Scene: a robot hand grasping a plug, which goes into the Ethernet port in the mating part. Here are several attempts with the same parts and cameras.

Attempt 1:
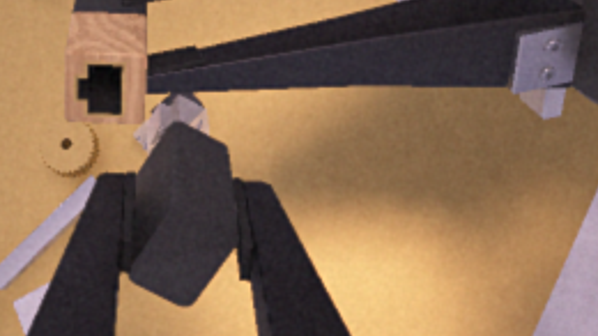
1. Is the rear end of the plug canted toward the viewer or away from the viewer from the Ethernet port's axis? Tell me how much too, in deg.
7° toward
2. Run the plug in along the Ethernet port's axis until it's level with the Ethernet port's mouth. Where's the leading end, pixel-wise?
(177, 119)
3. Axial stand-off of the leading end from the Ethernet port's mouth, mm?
1.2 mm

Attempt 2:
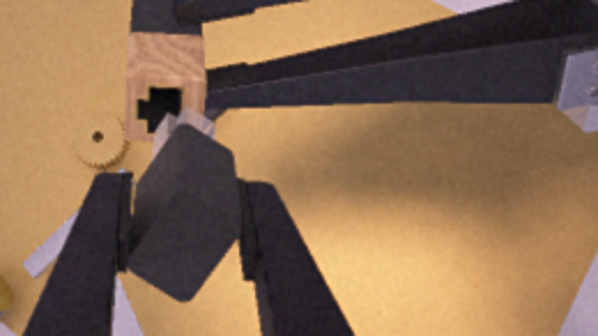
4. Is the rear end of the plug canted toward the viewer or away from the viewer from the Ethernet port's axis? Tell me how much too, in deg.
15° toward
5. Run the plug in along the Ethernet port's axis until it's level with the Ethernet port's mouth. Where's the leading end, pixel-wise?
(184, 121)
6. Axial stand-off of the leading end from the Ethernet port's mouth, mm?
4.5 mm

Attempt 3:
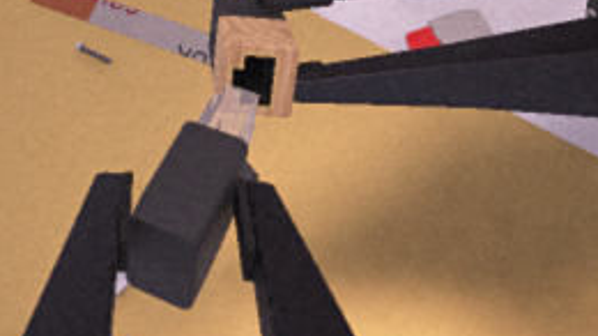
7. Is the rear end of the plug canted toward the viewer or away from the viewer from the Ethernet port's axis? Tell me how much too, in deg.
7° away
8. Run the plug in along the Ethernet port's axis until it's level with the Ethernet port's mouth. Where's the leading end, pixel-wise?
(231, 71)
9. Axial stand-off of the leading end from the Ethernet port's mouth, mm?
17.9 mm

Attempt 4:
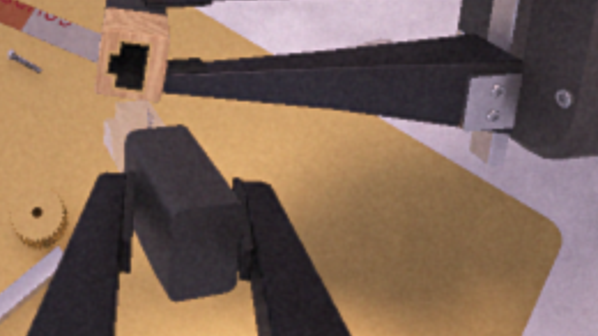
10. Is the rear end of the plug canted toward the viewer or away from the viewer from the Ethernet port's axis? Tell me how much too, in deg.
2° away
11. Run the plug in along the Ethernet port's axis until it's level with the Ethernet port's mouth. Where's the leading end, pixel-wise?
(131, 66)
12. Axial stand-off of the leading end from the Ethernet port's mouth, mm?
30.6 mm

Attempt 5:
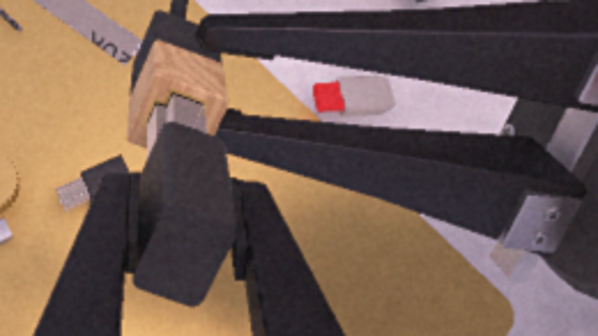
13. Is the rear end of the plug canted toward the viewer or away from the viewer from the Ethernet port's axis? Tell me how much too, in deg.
0°
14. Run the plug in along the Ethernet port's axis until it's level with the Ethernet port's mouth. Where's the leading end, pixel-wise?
(177, 121)
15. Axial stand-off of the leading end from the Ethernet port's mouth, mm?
0.7 mm

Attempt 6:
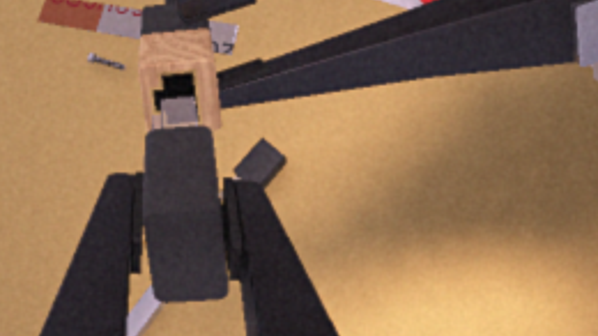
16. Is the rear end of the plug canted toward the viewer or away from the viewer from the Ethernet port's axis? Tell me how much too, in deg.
0°
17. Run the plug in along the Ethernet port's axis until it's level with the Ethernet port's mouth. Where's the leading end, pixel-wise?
(179, 98)
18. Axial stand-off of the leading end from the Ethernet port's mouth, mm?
10.0 mm

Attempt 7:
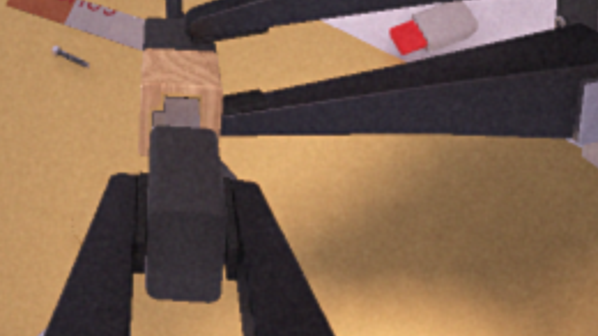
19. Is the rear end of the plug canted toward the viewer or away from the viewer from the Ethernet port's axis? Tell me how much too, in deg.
0°
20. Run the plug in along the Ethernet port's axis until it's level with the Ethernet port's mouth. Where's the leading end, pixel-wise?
(179, 123)
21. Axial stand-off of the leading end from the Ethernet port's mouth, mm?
0.2 mm

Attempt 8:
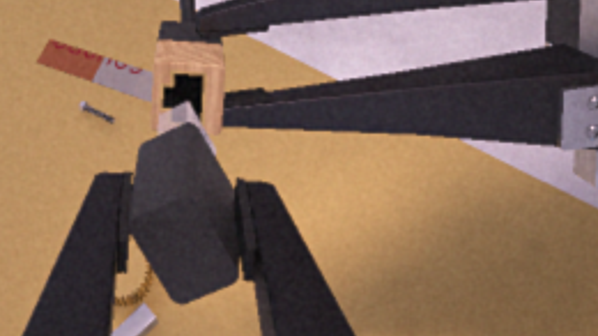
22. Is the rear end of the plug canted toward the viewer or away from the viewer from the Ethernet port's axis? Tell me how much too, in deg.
3° away
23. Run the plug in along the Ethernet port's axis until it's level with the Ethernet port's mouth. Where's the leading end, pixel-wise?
(188, 92)
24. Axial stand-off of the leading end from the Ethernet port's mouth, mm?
21.1 mm
